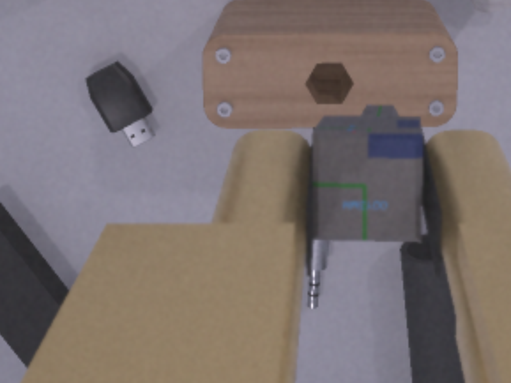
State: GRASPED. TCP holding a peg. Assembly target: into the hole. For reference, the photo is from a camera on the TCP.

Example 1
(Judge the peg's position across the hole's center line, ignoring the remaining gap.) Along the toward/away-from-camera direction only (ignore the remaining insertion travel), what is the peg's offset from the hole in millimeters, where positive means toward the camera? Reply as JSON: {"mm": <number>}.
{"mm": -1.9}
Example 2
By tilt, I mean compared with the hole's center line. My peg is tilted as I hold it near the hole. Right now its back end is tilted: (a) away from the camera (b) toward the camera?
b
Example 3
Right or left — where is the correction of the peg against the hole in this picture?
Left
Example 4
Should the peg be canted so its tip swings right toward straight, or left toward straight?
Left
